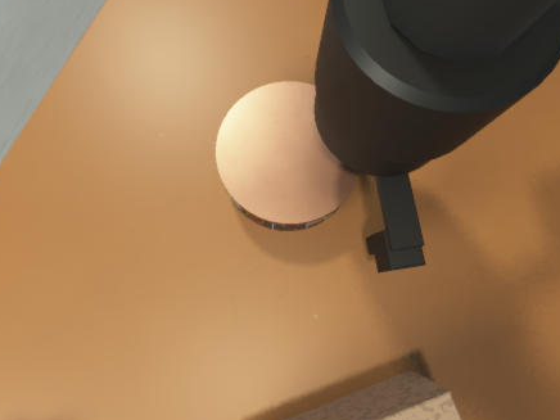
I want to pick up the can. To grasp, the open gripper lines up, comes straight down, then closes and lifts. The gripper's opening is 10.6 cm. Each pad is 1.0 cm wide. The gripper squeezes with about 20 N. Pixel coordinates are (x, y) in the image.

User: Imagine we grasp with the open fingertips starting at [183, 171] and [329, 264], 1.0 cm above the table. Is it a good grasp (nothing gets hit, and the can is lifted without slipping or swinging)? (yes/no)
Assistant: no
